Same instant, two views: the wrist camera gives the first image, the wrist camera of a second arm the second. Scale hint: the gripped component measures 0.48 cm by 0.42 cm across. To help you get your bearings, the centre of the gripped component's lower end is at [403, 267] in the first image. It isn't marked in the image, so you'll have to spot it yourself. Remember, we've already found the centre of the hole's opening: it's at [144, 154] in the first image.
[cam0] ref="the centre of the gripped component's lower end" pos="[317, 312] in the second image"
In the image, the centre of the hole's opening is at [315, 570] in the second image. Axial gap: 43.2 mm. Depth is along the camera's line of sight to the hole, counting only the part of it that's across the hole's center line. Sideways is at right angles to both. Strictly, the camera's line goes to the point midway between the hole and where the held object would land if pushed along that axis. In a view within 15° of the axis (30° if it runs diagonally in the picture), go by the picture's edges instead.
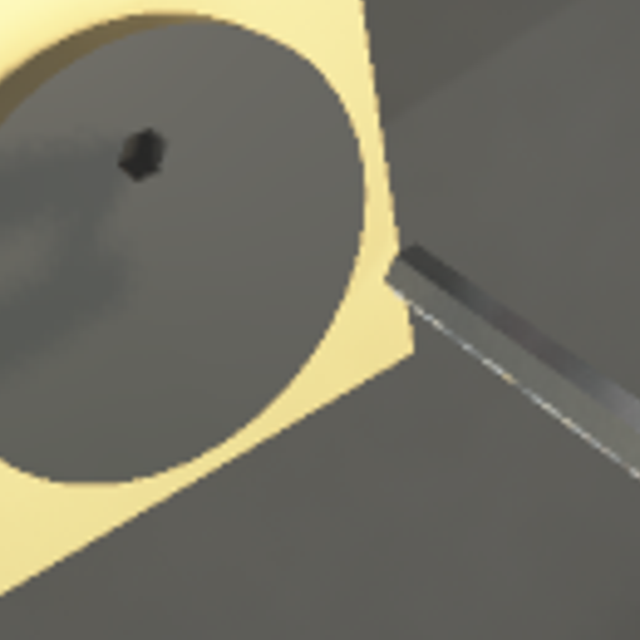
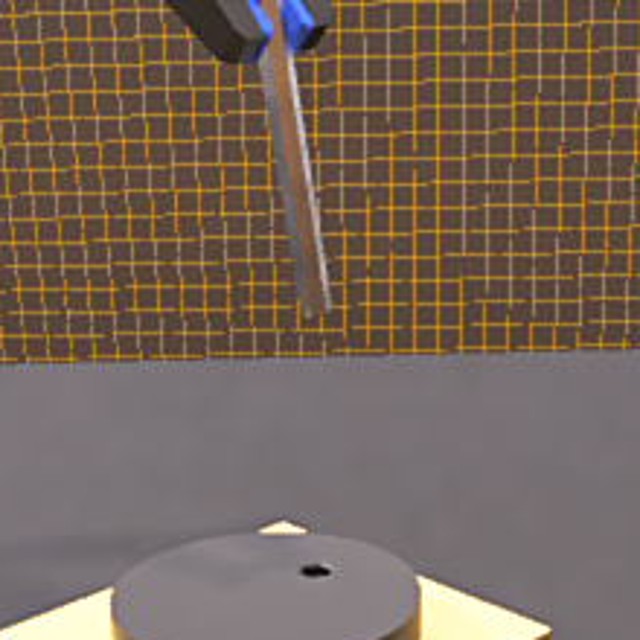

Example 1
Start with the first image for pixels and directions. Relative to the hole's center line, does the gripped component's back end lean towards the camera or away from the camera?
away

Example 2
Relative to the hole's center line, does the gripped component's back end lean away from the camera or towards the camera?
away

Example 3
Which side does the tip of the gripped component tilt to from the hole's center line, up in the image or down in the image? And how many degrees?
6° up

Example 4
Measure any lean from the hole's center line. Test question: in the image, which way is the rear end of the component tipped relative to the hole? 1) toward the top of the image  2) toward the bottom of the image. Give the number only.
2

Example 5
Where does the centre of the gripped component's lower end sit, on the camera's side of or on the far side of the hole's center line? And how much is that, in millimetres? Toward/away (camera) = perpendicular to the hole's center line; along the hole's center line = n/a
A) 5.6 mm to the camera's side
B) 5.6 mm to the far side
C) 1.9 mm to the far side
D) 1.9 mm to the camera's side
C

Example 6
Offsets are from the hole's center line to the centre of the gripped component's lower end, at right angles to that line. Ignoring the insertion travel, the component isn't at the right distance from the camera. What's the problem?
It's too far from the camera.

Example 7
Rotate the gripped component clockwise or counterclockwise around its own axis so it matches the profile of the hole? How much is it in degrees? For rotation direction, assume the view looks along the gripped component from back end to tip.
Hard to tell from this view: probably between 5° clockwise and 25° counterclockwise. A closer look or another angle would help.
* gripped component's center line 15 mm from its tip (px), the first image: [518, 351]
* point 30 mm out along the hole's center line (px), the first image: [296, 234]
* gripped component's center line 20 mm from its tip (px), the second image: [296, 183]
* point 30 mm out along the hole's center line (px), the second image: [309, 392]
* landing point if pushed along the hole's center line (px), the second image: [325, 574]
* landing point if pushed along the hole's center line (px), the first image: [167, 147]
